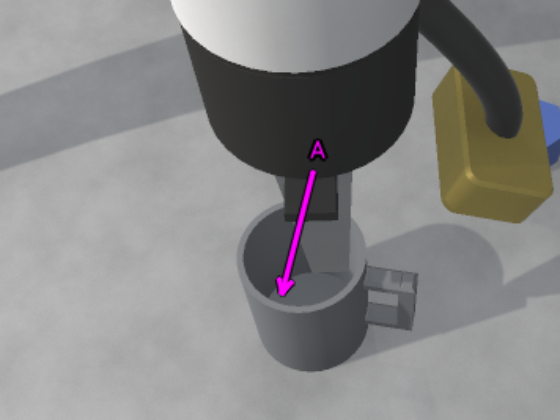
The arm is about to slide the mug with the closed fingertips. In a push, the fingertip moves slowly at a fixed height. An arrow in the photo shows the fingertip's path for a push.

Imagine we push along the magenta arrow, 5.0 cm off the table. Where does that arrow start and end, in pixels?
From (312, 172) to (282, 292)

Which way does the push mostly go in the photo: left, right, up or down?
down

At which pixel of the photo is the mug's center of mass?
(319, 294)

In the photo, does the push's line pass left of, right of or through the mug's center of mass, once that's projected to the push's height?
Left of it

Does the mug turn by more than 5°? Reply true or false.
true
